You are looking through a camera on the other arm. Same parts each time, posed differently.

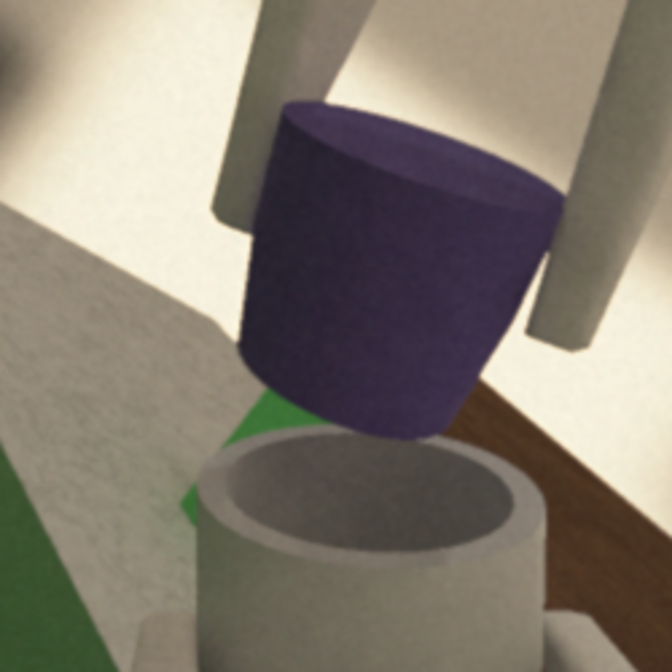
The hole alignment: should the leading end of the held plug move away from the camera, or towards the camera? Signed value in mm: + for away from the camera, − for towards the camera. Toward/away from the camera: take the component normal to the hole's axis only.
-6.1
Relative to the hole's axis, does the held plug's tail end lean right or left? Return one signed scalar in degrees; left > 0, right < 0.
-18
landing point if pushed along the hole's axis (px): [342, 461]
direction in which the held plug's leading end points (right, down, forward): [-0.28, 0.93, 0.22]

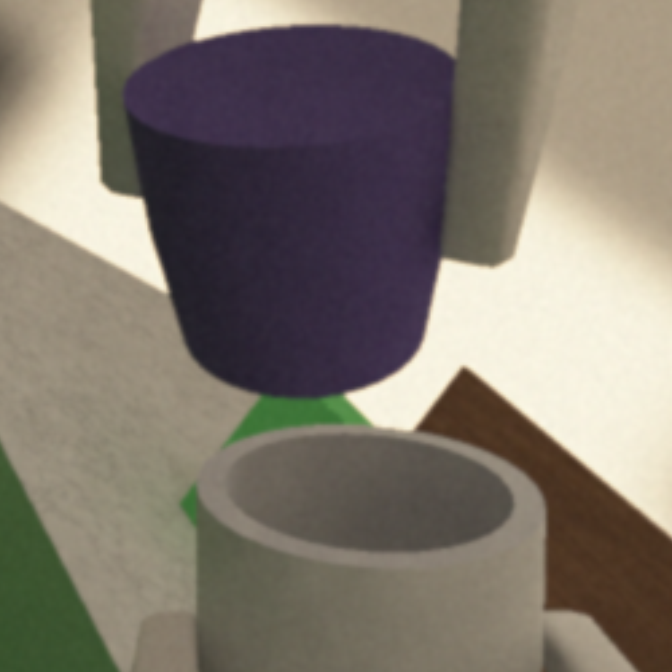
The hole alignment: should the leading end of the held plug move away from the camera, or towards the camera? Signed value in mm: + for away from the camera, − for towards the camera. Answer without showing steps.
3.3
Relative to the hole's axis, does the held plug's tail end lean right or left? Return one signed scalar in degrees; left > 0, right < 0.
2
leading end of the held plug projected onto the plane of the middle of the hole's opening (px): [301, 494]
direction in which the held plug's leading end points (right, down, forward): [0.09, 0.92, 0.38]

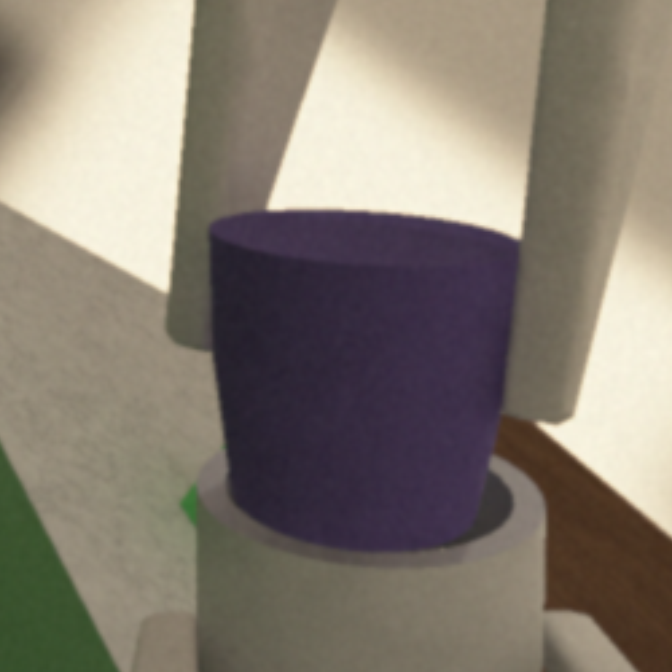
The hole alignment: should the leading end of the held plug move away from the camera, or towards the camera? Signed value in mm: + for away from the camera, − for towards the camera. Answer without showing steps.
3.8
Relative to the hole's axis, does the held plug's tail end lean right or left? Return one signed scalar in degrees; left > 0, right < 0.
-2
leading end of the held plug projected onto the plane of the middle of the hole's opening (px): [351, 499]
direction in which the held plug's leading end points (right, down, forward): [-0.03, 1.00, 0.07]

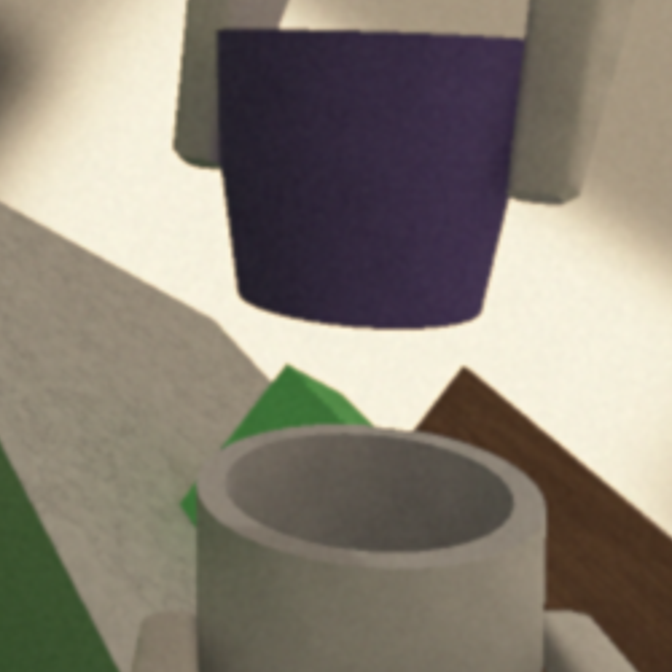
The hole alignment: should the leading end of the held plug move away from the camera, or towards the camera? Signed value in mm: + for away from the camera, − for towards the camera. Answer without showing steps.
2.5
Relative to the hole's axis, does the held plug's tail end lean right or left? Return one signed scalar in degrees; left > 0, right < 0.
-2
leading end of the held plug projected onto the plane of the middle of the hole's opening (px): [355, 493]
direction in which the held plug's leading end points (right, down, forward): [-0.04, 1.00, 0.05]
